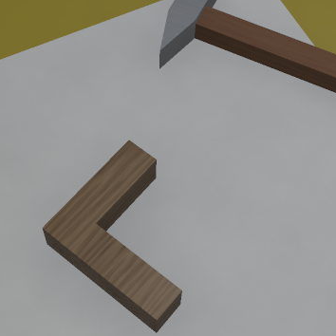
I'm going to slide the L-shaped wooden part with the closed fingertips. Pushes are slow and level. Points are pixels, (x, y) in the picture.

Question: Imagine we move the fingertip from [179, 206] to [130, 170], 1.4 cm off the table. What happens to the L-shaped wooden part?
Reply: It slides, and turns counterclockwise by about 15° (seen from above).
